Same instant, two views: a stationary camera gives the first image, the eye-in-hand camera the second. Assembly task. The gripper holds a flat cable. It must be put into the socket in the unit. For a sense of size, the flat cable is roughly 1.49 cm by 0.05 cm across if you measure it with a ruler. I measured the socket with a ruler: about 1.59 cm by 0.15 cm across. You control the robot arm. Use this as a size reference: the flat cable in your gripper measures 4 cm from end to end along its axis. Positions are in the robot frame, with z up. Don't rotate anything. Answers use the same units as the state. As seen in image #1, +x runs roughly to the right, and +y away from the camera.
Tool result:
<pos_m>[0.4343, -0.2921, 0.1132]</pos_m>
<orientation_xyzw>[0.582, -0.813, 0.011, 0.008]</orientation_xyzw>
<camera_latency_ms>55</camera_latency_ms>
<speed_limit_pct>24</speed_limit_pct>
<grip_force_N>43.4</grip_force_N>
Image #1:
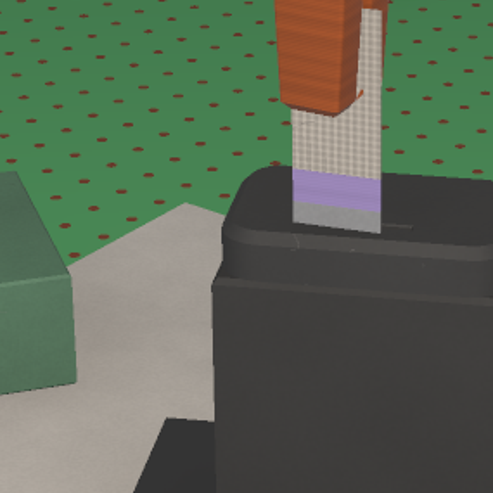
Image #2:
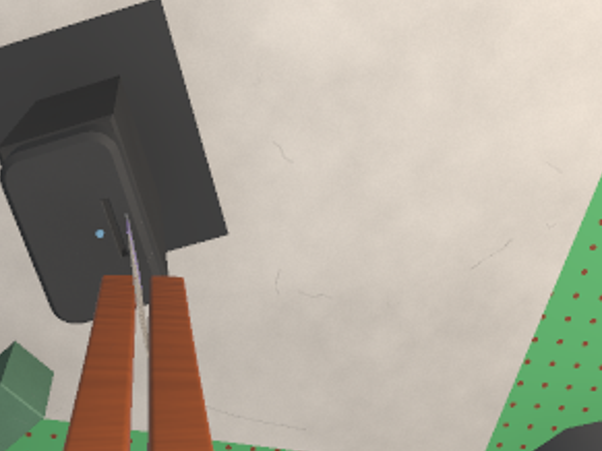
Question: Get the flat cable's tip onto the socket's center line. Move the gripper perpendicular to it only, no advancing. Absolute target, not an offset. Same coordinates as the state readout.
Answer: [0.4383, -0.2890, 0.1132]
